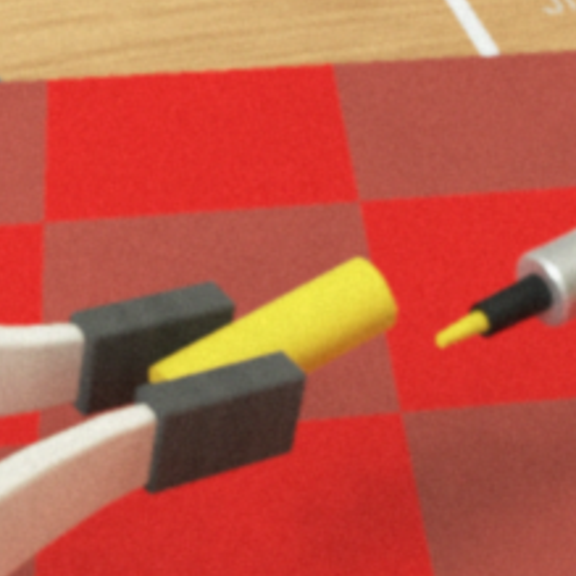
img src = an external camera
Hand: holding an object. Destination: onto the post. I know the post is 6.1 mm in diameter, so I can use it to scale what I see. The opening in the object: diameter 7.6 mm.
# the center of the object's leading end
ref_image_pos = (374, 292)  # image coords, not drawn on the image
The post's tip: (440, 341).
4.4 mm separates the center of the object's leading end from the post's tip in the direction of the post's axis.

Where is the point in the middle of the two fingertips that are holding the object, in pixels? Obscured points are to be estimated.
(252, 365)
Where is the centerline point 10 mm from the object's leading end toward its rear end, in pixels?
(315, 324)
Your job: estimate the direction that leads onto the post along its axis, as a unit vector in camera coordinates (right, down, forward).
[0.77, -0.37, 0.51]
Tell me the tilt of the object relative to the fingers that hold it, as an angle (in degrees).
18.6
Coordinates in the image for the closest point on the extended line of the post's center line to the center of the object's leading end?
(415, 353)
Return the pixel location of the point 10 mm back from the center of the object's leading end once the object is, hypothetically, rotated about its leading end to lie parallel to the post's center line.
(316, 319)
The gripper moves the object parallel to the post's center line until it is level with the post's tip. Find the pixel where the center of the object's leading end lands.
(399, 280)
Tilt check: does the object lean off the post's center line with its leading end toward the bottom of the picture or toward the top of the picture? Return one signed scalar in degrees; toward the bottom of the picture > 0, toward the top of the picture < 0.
-3.1
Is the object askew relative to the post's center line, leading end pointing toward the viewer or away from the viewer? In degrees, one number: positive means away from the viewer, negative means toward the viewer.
-6.1
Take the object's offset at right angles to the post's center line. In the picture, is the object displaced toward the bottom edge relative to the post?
No
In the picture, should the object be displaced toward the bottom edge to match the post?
Yes
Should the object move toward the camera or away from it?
toward
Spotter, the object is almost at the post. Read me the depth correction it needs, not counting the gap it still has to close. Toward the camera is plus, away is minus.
+3.0 mm
